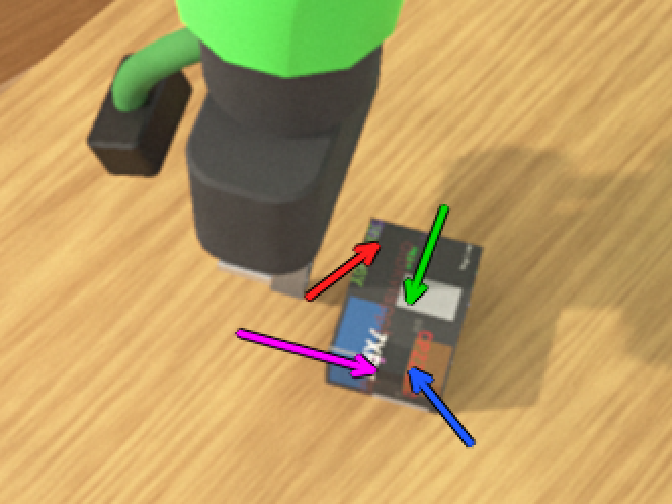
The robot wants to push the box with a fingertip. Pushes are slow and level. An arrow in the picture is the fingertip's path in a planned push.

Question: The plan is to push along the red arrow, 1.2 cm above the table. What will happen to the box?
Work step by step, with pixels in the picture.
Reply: The push goes from (308, 296) to (375, 246).
In the picture, it goes mostly right.
The center of mass is at (404, 315).
The push's line passes above the center of mass.
Pushing right, above the center of mass, turns it clockwise.
Answer: It slides, and turns clockwise by about 15° (seen from above).
